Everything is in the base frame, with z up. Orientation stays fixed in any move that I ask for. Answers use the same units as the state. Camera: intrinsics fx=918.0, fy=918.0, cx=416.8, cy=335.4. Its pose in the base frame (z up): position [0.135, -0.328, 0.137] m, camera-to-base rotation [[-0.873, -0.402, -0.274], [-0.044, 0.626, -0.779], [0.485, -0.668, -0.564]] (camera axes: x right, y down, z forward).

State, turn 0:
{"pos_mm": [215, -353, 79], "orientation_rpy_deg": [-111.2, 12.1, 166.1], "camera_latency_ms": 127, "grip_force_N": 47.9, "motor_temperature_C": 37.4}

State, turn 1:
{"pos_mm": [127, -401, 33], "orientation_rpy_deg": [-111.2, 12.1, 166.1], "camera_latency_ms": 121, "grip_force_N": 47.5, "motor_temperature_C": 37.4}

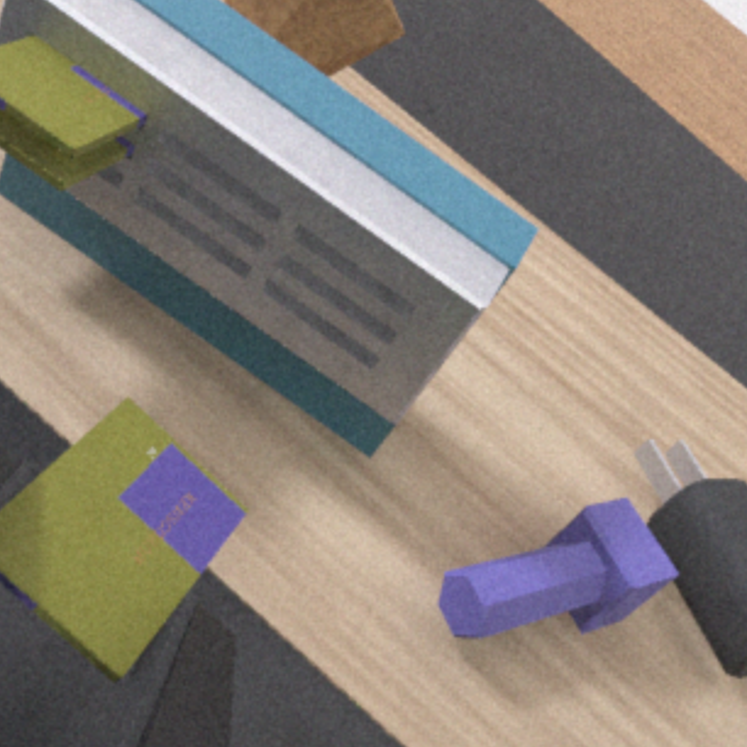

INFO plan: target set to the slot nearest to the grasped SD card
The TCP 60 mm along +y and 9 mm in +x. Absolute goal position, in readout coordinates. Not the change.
[136, -341, 33]
